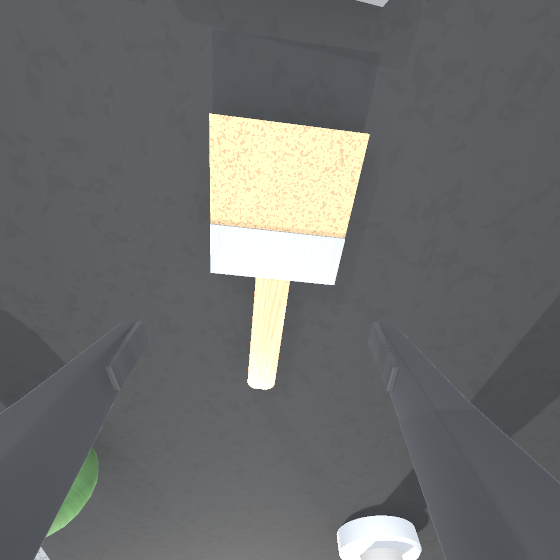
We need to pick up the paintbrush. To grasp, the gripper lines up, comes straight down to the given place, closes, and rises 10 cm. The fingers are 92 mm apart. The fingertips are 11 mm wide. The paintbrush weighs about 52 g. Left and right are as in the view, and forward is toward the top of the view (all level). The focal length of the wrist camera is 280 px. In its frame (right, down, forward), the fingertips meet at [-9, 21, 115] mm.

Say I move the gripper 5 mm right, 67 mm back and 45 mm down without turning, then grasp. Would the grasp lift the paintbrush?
Yes.

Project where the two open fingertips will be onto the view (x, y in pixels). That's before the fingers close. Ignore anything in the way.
[205, 366] and [342, 366]

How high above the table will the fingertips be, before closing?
6 mm

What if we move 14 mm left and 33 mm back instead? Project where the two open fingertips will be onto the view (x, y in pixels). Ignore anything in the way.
[133, 386] and [329, 386]

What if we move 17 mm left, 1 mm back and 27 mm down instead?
[135, 297] and [319, 298]
